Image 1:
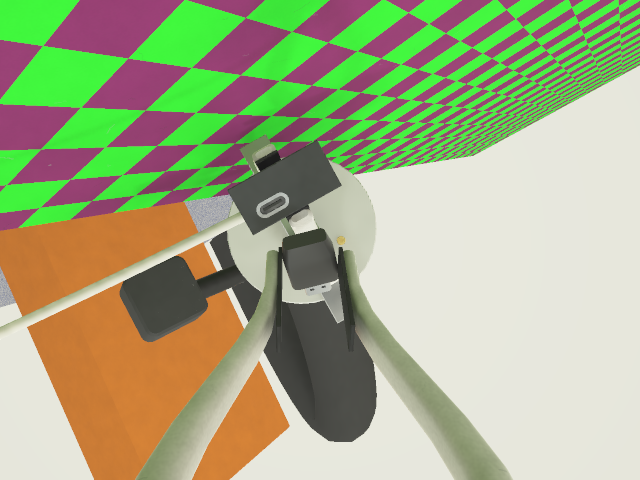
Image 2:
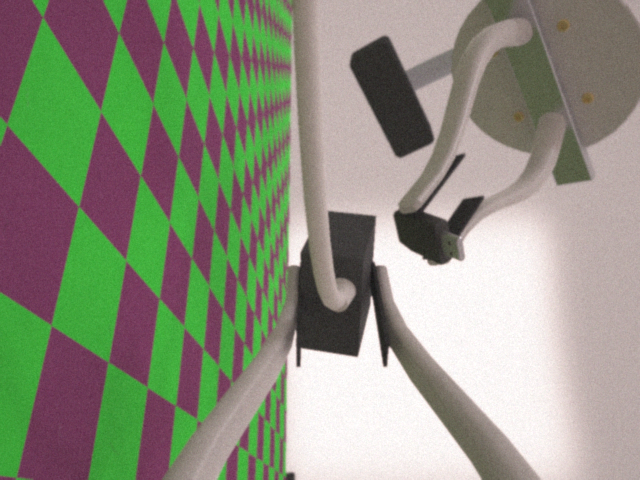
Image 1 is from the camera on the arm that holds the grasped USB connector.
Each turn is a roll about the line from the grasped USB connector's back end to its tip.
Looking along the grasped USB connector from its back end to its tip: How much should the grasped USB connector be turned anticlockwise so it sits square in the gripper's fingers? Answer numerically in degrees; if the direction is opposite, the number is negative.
-10

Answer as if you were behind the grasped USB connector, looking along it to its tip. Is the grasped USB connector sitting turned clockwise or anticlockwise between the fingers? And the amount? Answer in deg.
10° anticlockwise

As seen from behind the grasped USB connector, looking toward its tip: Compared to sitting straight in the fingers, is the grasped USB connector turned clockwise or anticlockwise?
anticlockwise
